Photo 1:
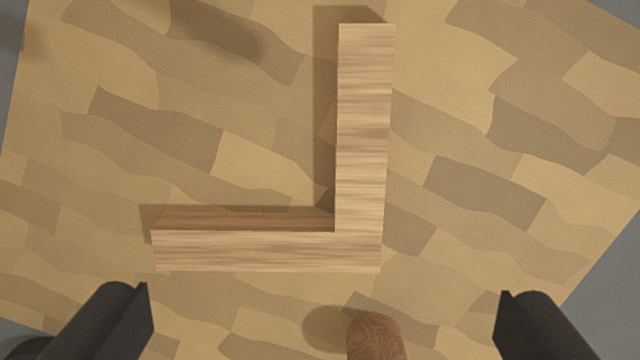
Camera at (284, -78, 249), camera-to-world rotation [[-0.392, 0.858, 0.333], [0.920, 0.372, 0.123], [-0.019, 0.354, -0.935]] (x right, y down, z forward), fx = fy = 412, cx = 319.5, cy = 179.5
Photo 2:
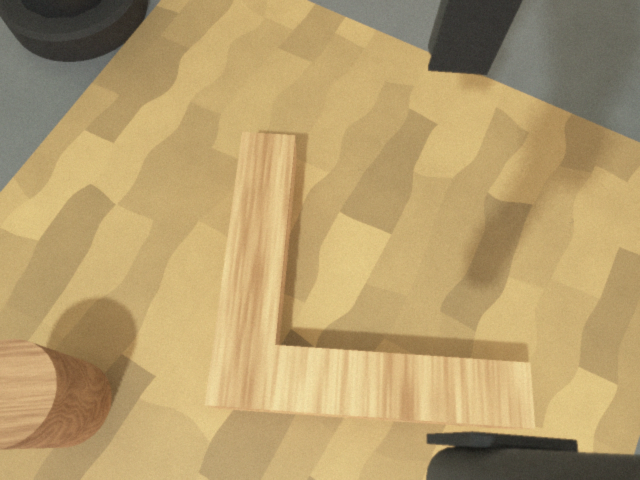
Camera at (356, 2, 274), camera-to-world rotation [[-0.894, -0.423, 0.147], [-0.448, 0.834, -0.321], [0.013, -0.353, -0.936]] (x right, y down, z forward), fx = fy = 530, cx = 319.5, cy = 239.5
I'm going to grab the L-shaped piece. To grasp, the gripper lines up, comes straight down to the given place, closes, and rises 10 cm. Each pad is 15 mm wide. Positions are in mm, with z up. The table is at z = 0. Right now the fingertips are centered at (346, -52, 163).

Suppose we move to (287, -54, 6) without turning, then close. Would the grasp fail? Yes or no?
No

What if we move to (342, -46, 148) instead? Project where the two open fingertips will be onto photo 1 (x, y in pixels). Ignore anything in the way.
(198, 269) and (503, 275)

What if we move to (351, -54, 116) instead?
(195, 232) and (435, 237)

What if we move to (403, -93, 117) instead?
(61, 304) and (282, 309)
